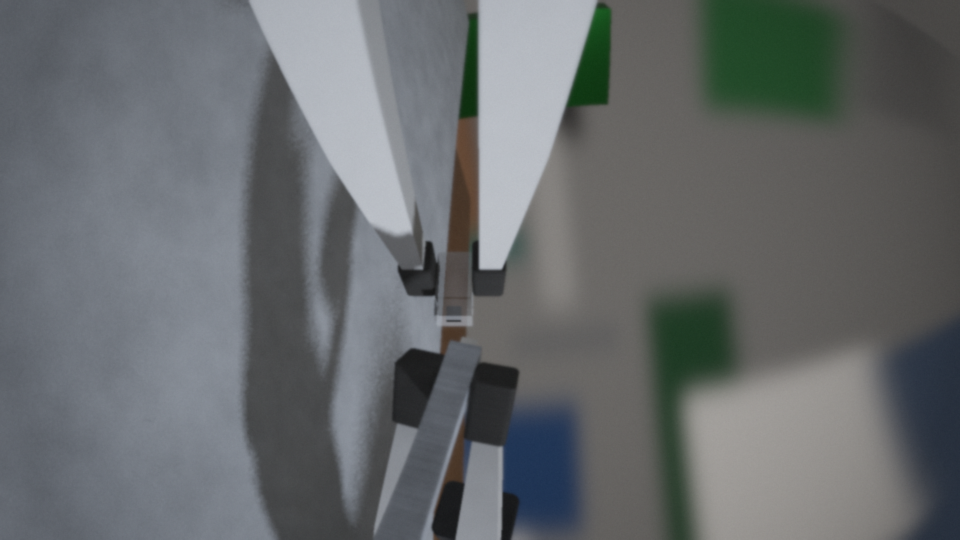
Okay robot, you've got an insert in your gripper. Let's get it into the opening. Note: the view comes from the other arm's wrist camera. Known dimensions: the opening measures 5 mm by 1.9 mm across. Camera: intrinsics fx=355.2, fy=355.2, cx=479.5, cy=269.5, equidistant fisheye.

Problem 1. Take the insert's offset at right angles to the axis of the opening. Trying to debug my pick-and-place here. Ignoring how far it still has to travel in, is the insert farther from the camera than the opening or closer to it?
Closer
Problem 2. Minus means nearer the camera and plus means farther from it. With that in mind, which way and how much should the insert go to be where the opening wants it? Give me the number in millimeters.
+18 mm
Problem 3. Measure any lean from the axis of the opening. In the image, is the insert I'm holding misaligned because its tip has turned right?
Yes
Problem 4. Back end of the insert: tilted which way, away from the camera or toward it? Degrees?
Toward the camera, 28°
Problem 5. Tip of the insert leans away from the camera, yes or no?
Yes
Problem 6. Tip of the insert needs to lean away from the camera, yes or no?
No
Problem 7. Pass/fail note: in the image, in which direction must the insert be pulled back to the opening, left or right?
Left
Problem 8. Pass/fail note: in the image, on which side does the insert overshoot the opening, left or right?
Right
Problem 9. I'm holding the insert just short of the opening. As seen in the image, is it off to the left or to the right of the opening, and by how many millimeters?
To the right, 5 mm
